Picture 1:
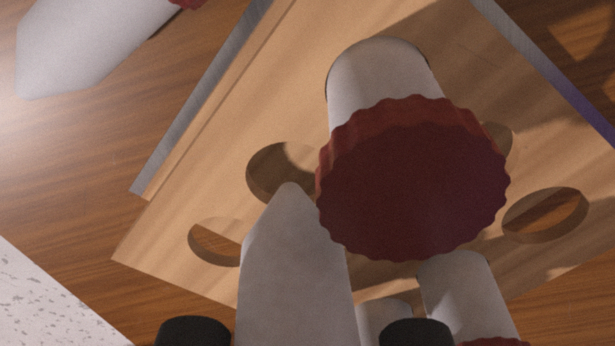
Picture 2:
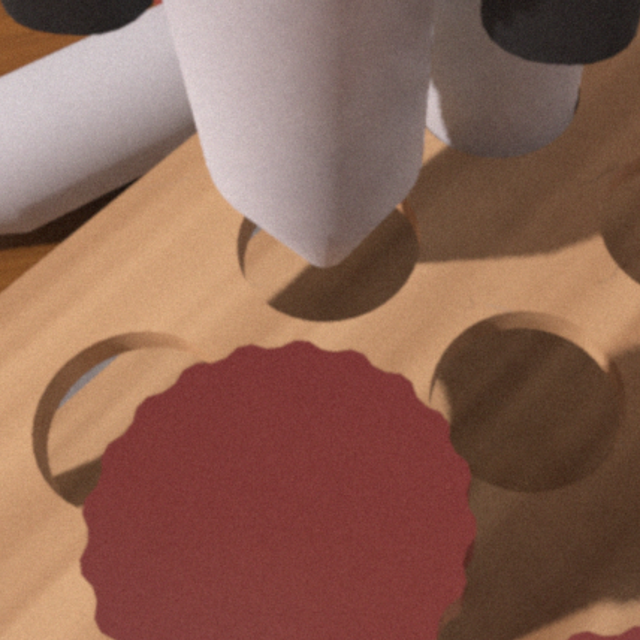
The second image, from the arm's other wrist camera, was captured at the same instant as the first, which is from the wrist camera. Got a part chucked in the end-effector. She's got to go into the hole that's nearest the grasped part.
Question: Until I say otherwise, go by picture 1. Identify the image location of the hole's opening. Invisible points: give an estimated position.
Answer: [289, 178]
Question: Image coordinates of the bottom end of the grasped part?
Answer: [289, 190]
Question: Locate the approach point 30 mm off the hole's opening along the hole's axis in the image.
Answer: [282, 304]
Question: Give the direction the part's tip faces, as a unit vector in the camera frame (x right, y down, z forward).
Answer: [-0.07, -0.63, 0.77]
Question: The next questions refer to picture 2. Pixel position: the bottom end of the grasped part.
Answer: [324, 247]
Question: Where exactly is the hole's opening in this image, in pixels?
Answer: [328, 240]
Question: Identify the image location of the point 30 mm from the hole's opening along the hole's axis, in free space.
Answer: [281, 16]
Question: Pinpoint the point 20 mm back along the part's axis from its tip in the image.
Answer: [312, 115]
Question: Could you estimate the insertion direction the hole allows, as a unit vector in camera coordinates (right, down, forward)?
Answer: [-0.01, 0.38, 0.92]
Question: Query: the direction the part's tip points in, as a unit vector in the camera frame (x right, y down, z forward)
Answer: [-0.08, 0.38, 0.92]
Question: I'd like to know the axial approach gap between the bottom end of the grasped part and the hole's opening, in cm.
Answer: 0.16
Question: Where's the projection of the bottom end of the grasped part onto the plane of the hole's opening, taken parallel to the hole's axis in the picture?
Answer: [326, 256]
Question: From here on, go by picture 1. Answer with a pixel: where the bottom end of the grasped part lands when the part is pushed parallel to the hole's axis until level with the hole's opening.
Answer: [290, 184]
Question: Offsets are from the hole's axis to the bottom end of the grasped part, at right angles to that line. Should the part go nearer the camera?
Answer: Yes
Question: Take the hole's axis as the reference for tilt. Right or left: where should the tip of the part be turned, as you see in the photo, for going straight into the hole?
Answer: right
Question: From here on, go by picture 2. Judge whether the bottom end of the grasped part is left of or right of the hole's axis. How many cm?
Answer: 0.06 cm left
